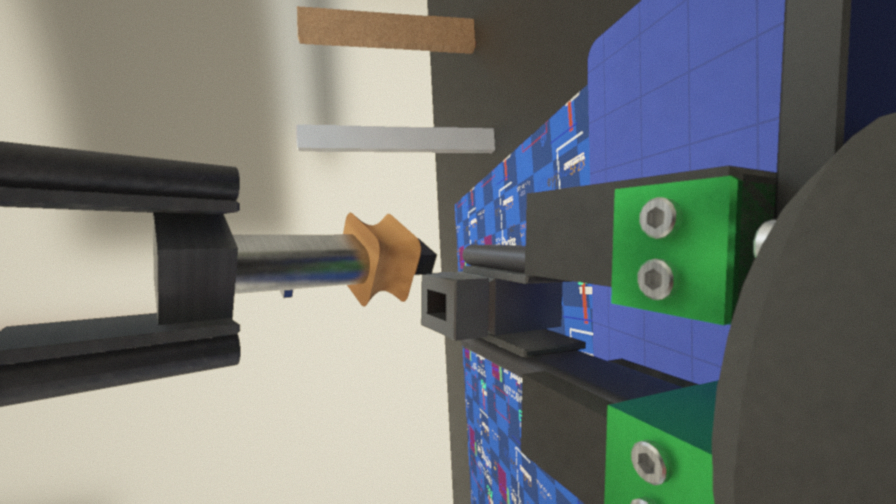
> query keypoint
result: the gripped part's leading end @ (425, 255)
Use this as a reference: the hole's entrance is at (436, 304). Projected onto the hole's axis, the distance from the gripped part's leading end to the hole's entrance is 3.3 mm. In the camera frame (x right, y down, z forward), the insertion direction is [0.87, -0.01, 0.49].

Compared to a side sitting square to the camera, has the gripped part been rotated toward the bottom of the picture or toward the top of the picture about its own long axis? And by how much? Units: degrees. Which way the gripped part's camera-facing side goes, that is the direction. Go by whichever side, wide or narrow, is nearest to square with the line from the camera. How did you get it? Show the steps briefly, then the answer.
Across its tip, its midline runs from (423, 264) to (428, 246)
Square to the camera, that would run from (426, 265) to (425, 245)
So it's rolled about 30° toward the bottom of the picture
=> 30° down

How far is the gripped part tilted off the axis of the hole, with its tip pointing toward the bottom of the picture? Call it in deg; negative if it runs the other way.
-2

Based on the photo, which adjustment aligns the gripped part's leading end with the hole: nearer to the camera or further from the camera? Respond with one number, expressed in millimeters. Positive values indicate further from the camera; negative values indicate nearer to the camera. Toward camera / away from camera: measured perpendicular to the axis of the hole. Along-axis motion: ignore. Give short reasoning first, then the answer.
Tip at (425, 255), hole at (436, 304)
Gap along the axis ≈ 3.3 mm
Pushed straight in, it lands at (437, 255)
Its miss has a component of 3.4 px nearer to the camera
Scale that way ≈ 1.9 px/mm
Offset = 3.4 / 1.9 = 1.8 mm
=> 1.8

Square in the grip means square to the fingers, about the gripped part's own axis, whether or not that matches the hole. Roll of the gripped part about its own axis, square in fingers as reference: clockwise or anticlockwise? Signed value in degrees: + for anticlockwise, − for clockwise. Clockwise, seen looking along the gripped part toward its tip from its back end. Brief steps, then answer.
Across its tip, its midline runs from (423, 264) to (428, 246)
Square in the fingers, that would run from (425, 265) to (425, 245)
So it's rolled about 25° clockwise
=> -25

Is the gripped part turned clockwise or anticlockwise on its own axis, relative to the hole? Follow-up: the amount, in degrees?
25° clockwise

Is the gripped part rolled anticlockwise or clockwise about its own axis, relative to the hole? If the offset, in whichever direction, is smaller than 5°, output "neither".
clockwise

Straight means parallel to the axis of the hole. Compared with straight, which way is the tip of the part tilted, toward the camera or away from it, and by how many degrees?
Away from the camera, 7°

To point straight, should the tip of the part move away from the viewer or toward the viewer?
toward

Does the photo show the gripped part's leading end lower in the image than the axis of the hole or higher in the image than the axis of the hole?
higher

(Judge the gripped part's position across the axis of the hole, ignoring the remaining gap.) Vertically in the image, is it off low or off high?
High
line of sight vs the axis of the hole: 62°
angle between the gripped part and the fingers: 3°
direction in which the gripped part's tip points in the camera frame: [0.80, -0.03, 0.60]
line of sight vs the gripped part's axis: 55°
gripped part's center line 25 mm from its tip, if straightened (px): (323, 256)
